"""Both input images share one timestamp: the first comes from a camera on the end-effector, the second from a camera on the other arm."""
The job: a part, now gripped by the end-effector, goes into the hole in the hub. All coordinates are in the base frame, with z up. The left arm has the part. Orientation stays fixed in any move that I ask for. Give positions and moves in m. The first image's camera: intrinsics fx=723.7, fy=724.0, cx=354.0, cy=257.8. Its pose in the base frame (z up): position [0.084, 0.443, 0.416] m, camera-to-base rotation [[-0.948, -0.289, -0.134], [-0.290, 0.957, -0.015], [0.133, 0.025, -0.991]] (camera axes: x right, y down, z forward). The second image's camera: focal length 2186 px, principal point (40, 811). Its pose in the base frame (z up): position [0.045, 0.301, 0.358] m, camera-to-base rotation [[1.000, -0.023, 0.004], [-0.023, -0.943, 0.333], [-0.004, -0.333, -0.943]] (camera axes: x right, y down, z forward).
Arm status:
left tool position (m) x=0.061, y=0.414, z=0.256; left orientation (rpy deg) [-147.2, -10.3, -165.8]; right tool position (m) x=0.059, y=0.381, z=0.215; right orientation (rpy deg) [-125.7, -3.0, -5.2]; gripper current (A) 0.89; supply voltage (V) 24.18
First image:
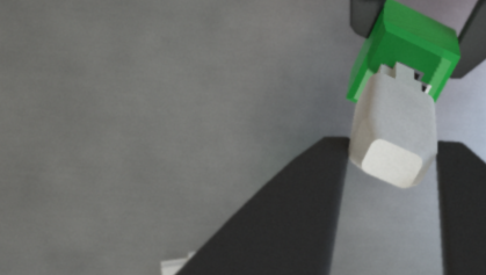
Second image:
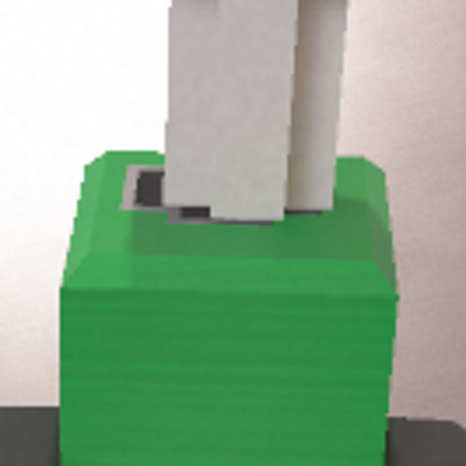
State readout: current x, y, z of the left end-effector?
x=0.061, y=0.414, z=0.256

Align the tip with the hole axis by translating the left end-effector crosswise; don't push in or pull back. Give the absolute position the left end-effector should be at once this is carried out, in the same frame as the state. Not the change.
x=0.059, y=0.415, z=0.255

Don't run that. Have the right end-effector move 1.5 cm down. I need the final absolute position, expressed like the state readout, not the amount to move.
x=0.059, y=0.381, z=0.200
